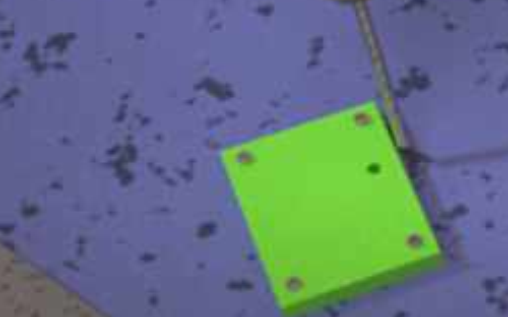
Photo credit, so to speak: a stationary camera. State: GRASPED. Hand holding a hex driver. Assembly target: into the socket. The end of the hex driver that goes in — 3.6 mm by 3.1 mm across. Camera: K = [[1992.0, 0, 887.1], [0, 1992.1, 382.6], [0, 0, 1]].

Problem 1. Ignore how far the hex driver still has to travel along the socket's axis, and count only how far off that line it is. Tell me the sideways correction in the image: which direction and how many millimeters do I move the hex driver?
Left, 9.7 mm
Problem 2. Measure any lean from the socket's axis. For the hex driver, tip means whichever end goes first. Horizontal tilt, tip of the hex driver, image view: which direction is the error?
Right
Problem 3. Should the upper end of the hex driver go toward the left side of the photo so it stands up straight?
No
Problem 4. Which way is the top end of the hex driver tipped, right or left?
It's tipped left.
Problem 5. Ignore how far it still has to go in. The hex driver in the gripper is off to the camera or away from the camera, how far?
Away from the camera, 5.0 mm.
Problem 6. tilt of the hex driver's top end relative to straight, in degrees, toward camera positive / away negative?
-23°
